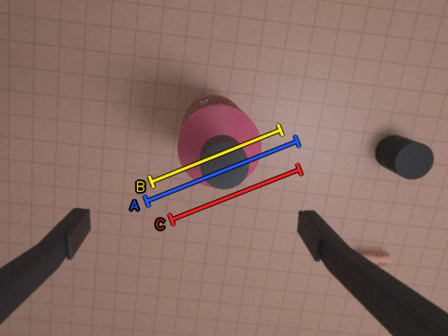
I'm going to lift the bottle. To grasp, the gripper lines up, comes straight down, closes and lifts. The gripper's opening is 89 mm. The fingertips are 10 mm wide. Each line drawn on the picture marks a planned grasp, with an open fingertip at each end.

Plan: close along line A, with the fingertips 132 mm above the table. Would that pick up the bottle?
No
